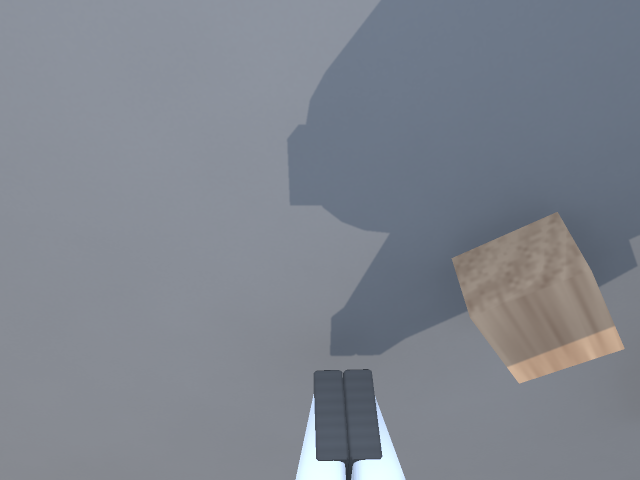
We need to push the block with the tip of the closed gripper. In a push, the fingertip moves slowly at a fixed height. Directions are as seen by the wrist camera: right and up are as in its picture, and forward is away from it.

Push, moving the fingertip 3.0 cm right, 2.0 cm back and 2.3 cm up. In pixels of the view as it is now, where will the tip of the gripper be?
(490, 305)

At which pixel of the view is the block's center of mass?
(537, 303)

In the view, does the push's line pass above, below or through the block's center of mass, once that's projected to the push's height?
Above it

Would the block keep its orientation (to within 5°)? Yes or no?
No

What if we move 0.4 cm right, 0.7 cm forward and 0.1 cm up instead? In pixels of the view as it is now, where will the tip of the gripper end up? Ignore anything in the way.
(354, 374)

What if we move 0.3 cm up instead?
(341, 378)

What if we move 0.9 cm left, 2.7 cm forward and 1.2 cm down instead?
(308, 403)
